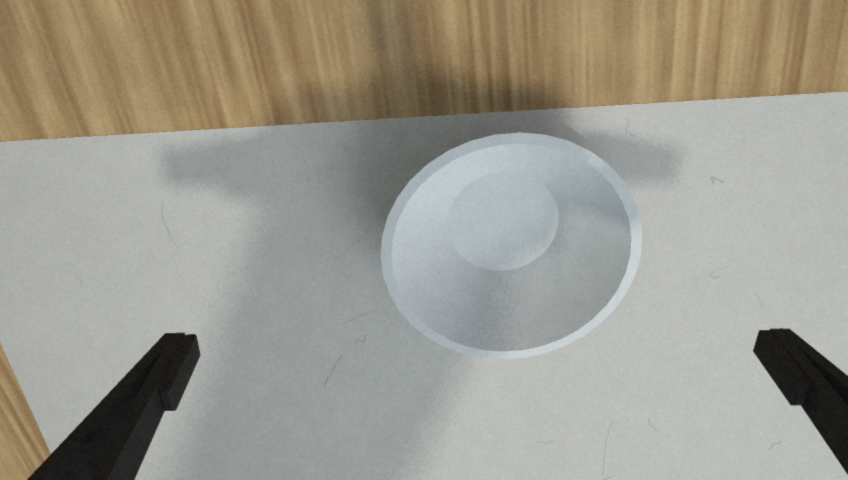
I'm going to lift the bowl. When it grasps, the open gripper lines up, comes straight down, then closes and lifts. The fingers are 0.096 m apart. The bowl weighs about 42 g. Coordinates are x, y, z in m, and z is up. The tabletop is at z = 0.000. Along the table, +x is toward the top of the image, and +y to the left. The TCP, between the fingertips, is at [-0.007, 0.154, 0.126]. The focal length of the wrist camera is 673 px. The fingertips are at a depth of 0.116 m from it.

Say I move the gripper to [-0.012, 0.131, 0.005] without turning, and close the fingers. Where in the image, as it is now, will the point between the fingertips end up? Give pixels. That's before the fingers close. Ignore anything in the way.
[518, 131]

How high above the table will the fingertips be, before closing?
0.005 m

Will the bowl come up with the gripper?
No.

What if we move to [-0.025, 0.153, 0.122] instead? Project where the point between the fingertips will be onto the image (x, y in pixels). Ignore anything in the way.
[477, 407]

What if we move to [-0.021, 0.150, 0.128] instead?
[499, 411]

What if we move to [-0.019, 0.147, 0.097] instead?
[497, 303]

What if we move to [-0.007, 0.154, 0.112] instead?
[472, 297]
